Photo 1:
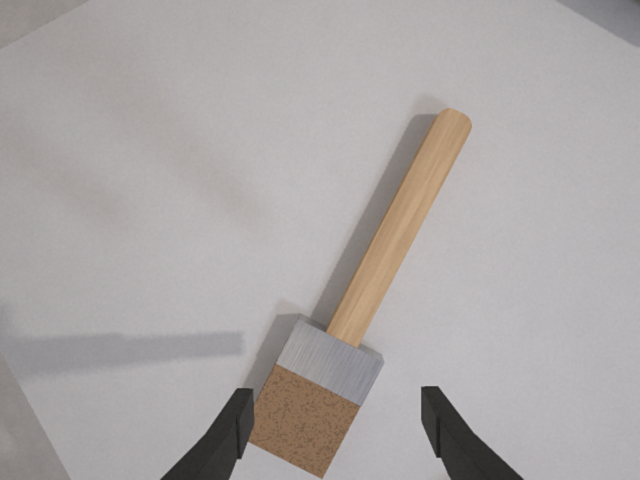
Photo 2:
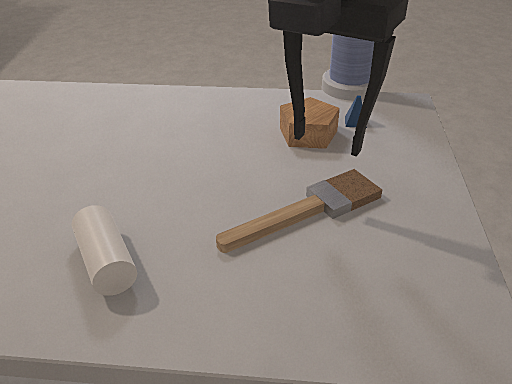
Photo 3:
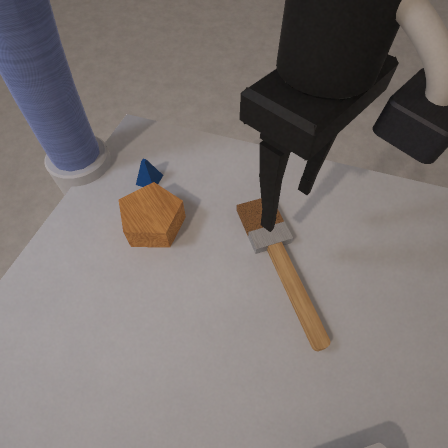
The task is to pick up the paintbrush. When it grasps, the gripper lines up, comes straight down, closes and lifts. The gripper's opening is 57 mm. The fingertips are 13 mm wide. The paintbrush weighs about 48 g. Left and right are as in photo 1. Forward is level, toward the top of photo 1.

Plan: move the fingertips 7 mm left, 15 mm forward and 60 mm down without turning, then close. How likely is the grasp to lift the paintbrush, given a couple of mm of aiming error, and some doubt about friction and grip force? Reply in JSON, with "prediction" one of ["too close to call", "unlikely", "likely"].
{"prediction": "unlikely"}

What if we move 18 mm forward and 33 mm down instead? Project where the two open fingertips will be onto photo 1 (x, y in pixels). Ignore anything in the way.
(268, 327) and (404, 325)

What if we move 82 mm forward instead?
(251, 165) and (425, 160)

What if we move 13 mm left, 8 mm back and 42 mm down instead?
(243, 379) and (371, 377)

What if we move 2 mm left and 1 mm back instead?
(247, 408) and (414, 406)

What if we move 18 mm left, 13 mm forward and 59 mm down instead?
(238, 323) and (357, 321)

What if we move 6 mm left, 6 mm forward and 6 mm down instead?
(240, 380) and (401, 378)

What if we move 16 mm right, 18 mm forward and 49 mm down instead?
(308, 318) and (434, 316)
